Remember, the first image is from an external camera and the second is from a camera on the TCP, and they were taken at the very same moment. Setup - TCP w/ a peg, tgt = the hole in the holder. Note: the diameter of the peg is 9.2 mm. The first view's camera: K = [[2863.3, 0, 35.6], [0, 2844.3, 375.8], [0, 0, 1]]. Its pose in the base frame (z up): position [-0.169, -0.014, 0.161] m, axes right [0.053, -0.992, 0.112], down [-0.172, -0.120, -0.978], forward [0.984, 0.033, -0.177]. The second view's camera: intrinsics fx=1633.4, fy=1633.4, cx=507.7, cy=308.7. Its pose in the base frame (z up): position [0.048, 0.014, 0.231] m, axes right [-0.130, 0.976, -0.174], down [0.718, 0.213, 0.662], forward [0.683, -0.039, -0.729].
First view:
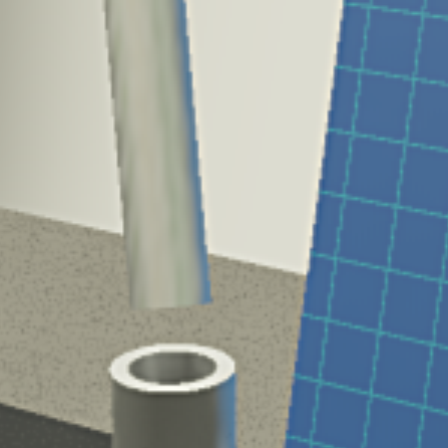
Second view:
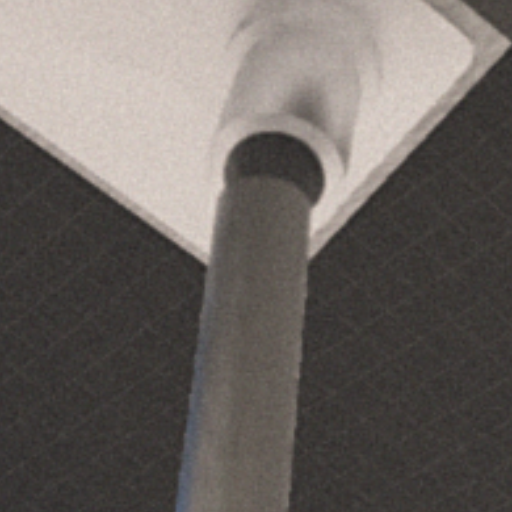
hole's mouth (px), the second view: [274, 177]
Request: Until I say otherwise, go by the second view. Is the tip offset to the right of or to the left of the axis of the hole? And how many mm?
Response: left, 0.1 mm
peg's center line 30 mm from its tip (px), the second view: [236, 469]
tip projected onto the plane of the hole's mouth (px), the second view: [274, 174]
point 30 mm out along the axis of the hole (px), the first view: [165, 118]
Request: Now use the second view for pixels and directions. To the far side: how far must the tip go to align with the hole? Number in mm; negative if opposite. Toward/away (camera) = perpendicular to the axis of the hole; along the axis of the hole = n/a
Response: 0.4
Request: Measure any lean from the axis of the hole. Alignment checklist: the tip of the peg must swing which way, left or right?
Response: right
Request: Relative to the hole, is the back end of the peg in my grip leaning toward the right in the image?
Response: Yes
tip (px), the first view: [171, 306]
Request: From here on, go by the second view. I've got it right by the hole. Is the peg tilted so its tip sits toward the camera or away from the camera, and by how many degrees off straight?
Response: Tip toward the camera, 19°
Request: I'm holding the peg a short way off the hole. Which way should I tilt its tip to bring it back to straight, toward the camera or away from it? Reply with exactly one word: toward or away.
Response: away
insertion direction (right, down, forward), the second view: [0.00, -0.51, 0.86]
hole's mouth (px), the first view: [172, 367]
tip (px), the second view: [264, 209]
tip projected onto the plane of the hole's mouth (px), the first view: [172, 368]
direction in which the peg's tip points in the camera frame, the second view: [-0.01, -0.78, 0.63]
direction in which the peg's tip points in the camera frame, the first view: [0.09, 1.00, 0.04]
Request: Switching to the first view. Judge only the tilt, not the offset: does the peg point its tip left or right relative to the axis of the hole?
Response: right
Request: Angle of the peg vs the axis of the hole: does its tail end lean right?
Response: no
